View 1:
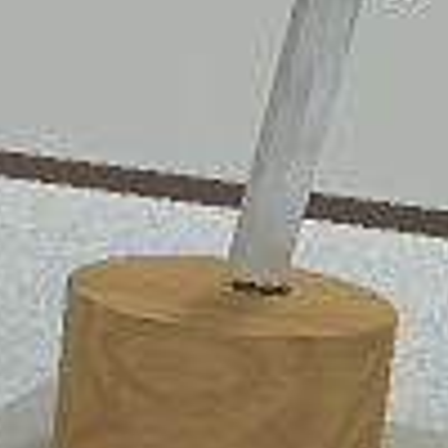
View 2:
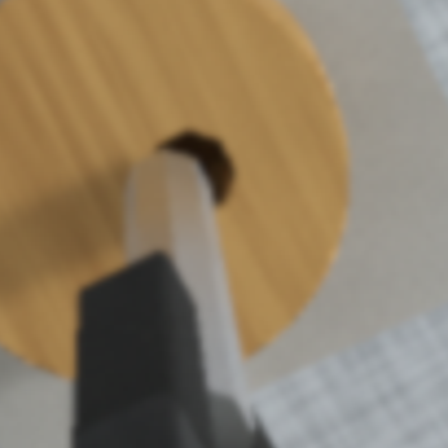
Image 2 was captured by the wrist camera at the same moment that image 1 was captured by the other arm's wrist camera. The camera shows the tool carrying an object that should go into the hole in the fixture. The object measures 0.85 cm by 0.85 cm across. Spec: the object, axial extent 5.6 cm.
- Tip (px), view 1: [255, 275]
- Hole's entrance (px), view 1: [258, 286]
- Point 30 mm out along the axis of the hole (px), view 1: [282, 83]
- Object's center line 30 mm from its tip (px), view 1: [308, 75]
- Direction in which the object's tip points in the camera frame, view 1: [-0.23, 0.94, 0.27]
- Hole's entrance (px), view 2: [190, 174]
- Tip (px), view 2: [166, 189]
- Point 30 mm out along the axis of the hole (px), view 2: [181, 244]
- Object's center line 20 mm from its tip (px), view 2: [174, 259]
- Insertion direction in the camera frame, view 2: [0.03, -0.15, 0.99]
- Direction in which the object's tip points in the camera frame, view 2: [-0.05, -0.27, 0.96]
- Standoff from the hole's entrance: 2.2 mm
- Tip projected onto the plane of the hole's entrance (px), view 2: [167, 185]
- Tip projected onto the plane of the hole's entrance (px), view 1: [253, 290]

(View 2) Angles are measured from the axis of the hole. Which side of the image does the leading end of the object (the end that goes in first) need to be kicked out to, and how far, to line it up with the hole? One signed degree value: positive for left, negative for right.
-5°

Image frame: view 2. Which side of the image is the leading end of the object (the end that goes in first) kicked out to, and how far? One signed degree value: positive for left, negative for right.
5°

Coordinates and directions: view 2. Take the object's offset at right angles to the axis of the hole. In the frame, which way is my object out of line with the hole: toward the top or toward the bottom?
bottom

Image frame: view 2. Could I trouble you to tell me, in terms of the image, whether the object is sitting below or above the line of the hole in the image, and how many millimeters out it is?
Below, 1.2 mm

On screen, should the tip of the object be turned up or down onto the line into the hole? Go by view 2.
down

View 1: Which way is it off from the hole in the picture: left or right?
Left

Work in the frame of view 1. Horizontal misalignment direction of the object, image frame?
left

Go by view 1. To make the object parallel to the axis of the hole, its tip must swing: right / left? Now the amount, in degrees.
Right, 8 deg
